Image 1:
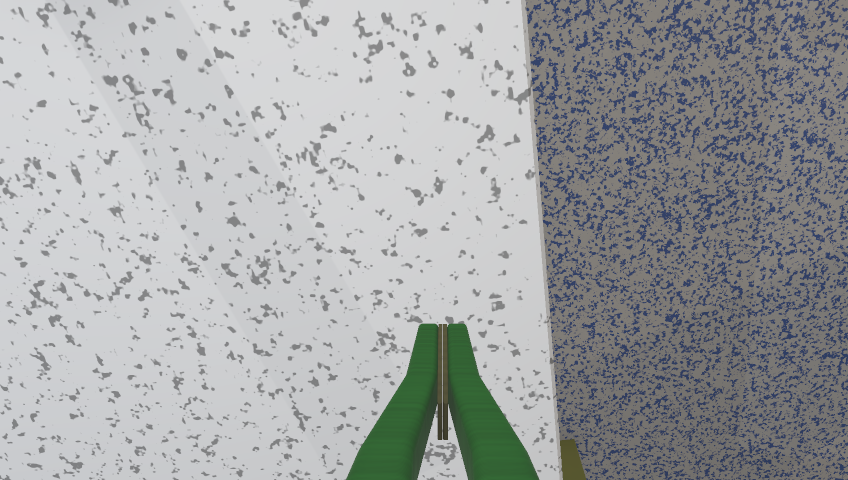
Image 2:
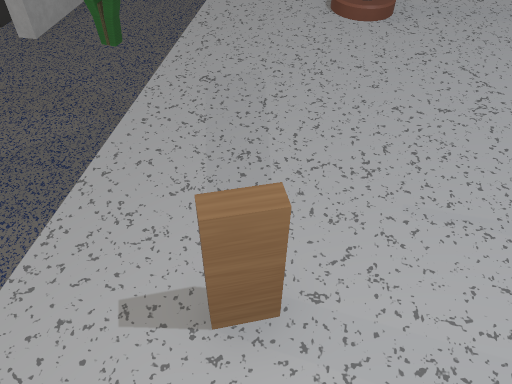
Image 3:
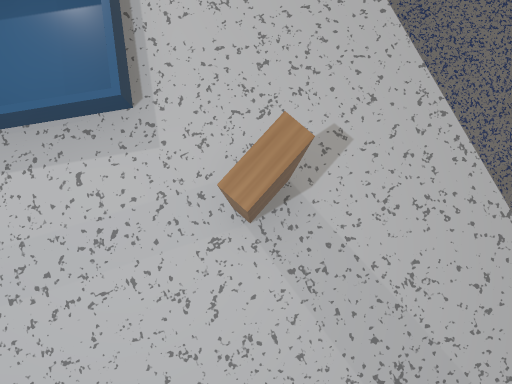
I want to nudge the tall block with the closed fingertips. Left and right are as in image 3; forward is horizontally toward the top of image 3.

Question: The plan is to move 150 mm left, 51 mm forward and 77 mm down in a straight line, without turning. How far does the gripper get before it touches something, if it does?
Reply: About 149 mm
